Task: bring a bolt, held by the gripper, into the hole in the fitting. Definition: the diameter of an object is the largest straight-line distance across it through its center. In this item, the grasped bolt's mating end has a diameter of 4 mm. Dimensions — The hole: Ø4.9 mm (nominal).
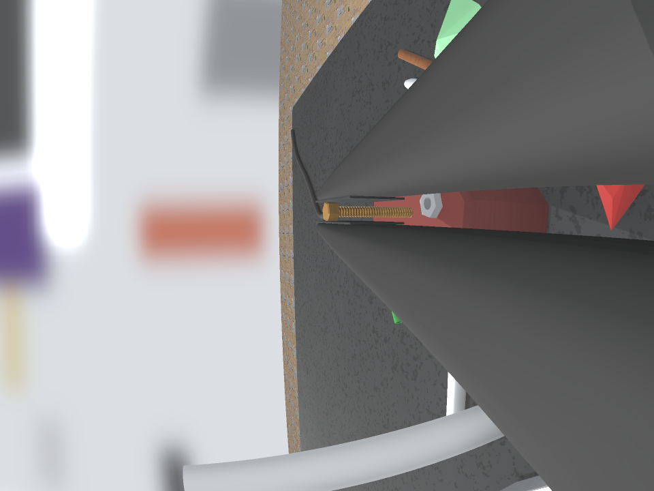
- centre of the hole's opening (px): (427, 203)
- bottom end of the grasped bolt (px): (410, 212)
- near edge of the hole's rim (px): (431, 203)
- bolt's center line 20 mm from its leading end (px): (362, 211)
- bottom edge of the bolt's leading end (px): (410, 217)
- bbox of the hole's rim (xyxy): [423, 196, 431, 209]
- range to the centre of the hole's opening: 13.9 cm
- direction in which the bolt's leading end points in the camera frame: [0.95, -0.03, 0.32]

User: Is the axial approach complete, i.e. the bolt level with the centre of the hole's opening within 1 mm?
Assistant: no
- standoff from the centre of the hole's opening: 7 mm
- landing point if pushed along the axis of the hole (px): (426, 212)

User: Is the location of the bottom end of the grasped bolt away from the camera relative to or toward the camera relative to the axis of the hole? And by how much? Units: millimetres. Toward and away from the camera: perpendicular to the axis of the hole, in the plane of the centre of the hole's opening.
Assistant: 1 mm away
